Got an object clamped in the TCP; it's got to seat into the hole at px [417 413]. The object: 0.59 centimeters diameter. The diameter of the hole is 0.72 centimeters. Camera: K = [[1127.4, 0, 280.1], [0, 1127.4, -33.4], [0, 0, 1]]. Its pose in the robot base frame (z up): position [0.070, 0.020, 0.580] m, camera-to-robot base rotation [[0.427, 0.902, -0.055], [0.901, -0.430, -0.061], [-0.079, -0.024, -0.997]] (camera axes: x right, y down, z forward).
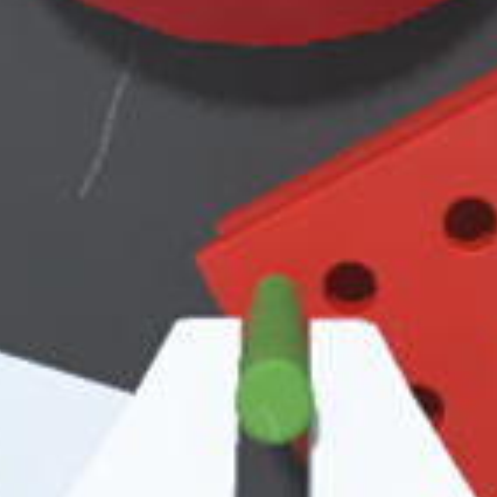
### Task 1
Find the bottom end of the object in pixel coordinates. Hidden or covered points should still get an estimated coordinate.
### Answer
(276, 297)
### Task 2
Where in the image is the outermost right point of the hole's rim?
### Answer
(444, 416)
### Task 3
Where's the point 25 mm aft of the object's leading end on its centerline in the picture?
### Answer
(275, 323)
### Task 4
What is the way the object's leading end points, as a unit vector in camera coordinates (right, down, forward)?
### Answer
[0.00, 0.17, 0.98]
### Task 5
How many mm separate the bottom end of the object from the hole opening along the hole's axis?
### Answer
4 mm
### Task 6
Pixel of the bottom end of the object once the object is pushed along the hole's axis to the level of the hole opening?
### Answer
(278, 289)
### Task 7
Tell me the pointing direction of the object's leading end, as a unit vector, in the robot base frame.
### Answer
[0.10, -0.14, -0.99]
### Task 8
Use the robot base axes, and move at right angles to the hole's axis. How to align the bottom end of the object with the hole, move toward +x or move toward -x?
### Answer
+x
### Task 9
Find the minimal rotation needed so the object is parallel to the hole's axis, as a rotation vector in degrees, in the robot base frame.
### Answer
[8, 6, 0]
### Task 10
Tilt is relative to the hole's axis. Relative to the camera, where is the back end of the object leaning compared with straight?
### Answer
Toward the camera
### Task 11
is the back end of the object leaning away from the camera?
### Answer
no
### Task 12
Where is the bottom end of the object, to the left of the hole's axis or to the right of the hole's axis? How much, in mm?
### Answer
19 mm left
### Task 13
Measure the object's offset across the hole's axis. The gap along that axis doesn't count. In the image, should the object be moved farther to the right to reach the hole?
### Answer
Yes
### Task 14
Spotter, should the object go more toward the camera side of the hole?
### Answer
No
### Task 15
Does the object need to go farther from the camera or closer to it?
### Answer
Farther from the camera, by 15 mm.
